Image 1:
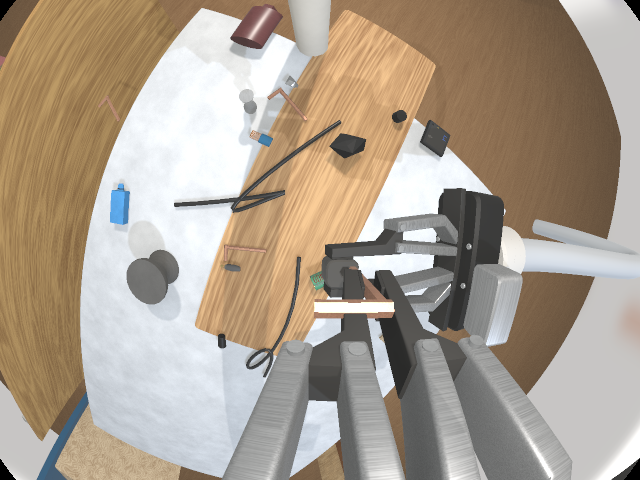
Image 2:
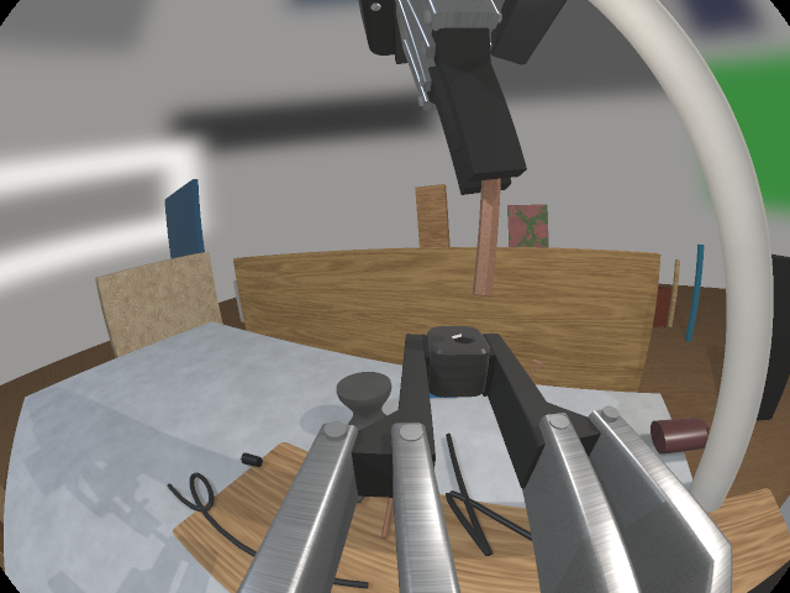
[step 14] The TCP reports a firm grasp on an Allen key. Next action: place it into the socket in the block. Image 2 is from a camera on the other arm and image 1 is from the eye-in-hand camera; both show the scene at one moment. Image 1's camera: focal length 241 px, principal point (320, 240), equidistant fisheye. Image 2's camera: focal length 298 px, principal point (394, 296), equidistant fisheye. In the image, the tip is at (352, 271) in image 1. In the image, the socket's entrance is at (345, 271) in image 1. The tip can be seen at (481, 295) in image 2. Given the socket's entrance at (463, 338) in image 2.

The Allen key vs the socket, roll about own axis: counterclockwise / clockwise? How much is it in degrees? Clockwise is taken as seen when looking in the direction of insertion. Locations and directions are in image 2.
0°
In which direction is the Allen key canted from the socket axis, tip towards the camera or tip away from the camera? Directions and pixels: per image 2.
Towards
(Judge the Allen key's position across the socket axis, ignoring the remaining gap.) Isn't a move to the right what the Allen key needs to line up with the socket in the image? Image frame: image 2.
No
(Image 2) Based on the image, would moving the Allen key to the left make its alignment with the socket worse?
No
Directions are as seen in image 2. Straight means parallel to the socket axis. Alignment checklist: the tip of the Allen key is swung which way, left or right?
left
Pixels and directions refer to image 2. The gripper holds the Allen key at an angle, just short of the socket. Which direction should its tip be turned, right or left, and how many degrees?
Right, 3 degrees
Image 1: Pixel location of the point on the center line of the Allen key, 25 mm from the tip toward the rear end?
(360, 281)
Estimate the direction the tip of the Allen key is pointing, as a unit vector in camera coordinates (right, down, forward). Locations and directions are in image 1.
[-0.02, -0.07, 1.00]
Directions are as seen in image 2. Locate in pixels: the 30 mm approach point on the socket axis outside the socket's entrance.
(469, 244)
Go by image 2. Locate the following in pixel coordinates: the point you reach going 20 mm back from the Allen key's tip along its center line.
(488, 231)
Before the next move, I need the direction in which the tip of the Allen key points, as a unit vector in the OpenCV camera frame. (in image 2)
[-0.09, 0.99, 0.10]
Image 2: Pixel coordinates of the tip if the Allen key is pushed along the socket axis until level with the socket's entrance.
(478, 338)
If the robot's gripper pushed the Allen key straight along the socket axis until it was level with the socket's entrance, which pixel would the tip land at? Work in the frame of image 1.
(345, 264)
